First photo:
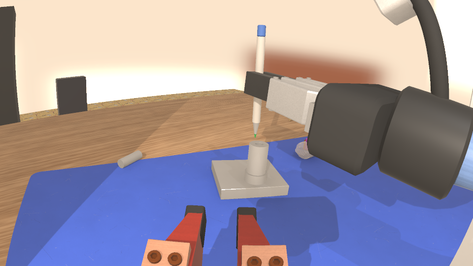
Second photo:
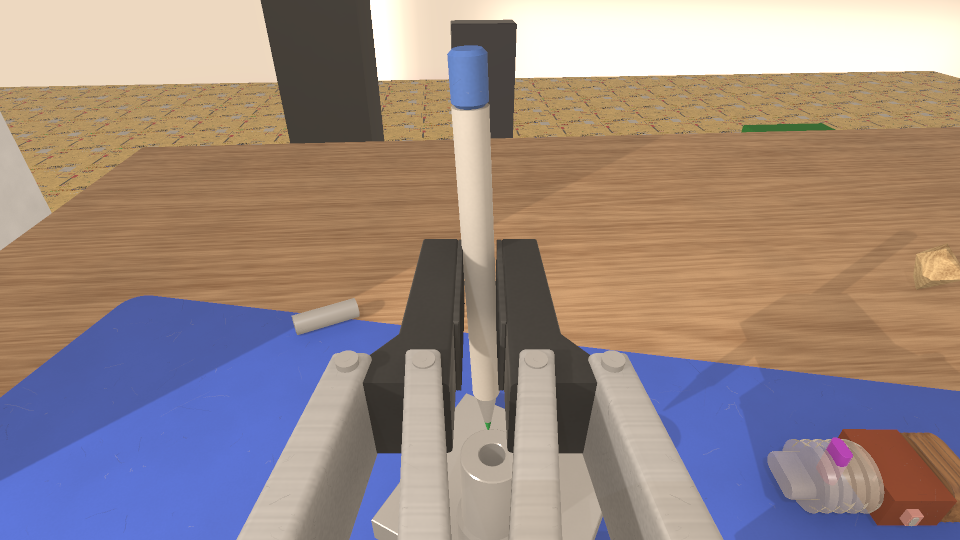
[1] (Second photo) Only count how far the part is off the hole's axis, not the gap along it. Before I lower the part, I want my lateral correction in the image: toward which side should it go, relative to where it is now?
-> The right.

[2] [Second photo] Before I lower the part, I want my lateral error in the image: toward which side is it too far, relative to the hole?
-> The left.

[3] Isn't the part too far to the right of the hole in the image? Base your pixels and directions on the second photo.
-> No

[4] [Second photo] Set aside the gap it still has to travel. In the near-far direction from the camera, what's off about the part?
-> It's too far from the camera.

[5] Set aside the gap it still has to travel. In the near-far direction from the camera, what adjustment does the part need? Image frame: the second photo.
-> Move it nearer the camera.

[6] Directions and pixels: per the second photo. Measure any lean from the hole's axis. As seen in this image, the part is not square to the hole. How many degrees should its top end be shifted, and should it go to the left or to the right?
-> 3 degrees, to the right

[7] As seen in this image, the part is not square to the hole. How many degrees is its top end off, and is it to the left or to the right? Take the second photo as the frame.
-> 3 degrees, to the left
